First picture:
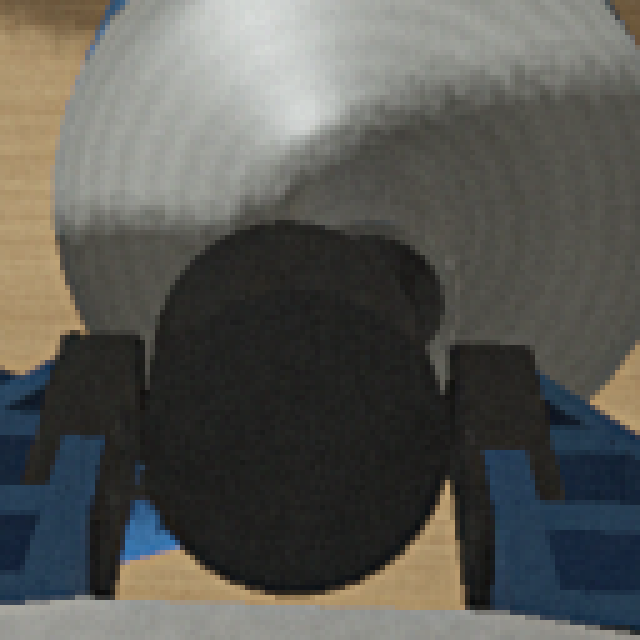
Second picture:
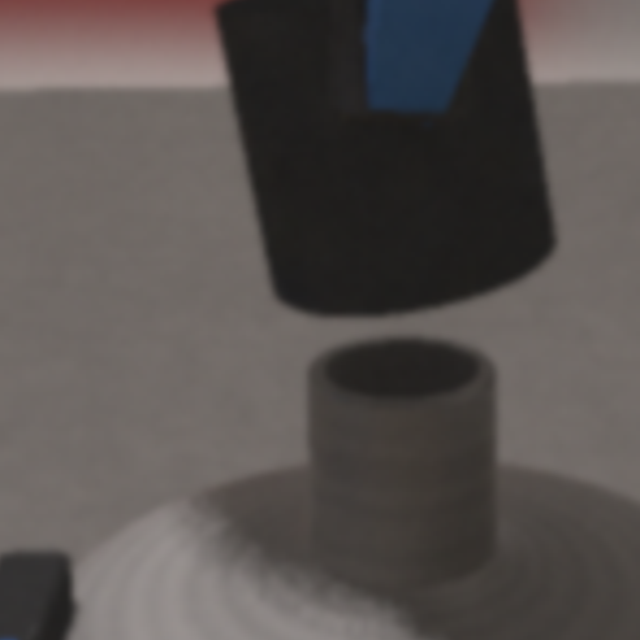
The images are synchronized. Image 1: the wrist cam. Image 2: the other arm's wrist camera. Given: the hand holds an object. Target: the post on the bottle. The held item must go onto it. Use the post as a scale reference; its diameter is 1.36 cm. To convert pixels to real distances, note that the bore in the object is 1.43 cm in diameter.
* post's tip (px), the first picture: (370, 304)
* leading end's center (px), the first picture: (286, 351)
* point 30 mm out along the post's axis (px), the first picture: (386, 519)
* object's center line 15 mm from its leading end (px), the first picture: (293, 423)
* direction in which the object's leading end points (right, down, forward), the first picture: [-0.02, -0.06, 1.00]
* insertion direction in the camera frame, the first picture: [0.03, -0.22, 0.98]
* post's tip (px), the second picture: (401, 367)
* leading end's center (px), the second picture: (414, 265)
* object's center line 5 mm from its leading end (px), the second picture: (401, 192)
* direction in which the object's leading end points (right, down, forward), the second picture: [0.18, 0.95, 0.25]
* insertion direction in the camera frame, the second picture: [0.02, 0.97, 0.26]
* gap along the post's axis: 9.5 mm
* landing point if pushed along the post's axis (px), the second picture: (415, 402)
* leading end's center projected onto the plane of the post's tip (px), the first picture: (288, 294)
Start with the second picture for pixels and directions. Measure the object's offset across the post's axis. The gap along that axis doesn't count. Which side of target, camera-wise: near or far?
Near.
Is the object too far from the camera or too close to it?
Too close to the camera, by 6.2 mm.
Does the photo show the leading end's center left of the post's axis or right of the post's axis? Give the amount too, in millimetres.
right, 0.9 mm
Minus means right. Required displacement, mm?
0.9 mm
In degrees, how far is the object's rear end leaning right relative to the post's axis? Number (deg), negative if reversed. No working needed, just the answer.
-10
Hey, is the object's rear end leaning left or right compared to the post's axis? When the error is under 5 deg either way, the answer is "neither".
left
